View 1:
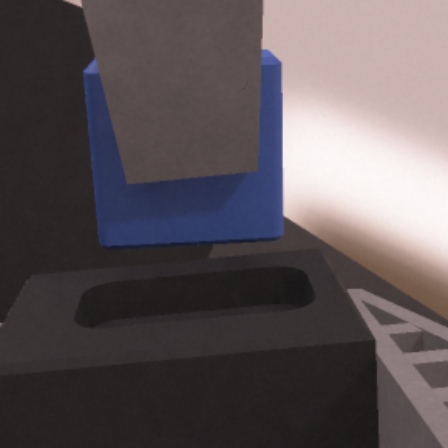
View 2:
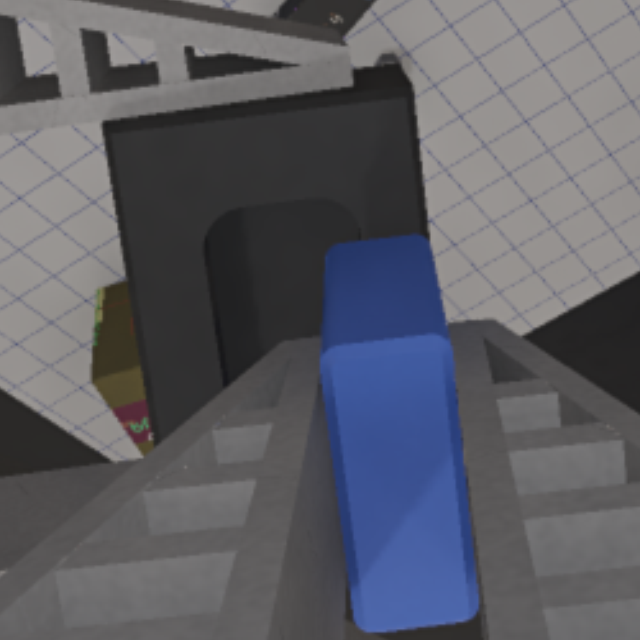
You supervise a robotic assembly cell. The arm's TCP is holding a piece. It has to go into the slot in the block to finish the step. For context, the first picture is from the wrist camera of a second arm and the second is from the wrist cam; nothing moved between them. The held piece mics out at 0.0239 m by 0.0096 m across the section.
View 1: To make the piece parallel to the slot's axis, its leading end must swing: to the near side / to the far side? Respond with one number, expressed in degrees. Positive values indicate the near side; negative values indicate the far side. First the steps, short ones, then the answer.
If it were straight, the piece would be seen about 73° from end-on
It's seen about 70° from end-on
Its tail end leans 73 - 70 = 3° to the near side, so its leading end points to the far side
Final answer: 3

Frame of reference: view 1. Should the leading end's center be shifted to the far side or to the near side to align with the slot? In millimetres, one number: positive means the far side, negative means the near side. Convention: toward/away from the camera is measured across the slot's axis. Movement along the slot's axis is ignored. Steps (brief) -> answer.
View 1: leading end at (191, 234), slot at (194, 294)
View 2: leading end at (391, 357), slot at (296, 348)
Let g be the gap along the axis, d the offset away from view 1's camera, and s the offset to the right in view 1
s ≈ 0.4 mm
In view 1 it looks 8.0 mm out along the axis: 0.93 g + 0.38 d = 8.0
In view 2 it looks 8.6 mm across the axis (right is positive): 0.99 d + 0.13 s = 8.6
Solving: g = 5.1 mm, d = 8.6 mm
Final answer: -8.6
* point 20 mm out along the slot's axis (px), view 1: (178, 136)
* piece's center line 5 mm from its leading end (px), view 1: (189, 199)
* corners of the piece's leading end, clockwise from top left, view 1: (111, 229), (270, 220), (278, 241), (105, 250)
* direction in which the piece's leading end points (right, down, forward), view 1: [0.04, 0.95, 0.31]
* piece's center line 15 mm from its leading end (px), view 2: (397, 437)
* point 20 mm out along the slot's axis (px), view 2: (298, 441)
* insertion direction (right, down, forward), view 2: [-0.11, -0.19, 0.98]
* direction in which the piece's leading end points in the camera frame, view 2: [-0.06, -0.24, 0.97]
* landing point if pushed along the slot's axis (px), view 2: (386, 337)
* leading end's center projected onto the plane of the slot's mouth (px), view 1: (195, 270)

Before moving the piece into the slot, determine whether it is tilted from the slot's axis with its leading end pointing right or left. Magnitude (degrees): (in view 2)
3 degrees right

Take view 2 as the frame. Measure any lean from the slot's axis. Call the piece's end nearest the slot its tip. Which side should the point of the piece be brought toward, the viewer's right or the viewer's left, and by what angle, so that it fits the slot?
The viewer's left, 3°

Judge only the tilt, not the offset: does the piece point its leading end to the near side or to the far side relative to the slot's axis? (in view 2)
near side

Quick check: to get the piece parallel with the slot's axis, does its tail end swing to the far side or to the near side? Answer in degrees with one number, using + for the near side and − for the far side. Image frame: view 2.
3
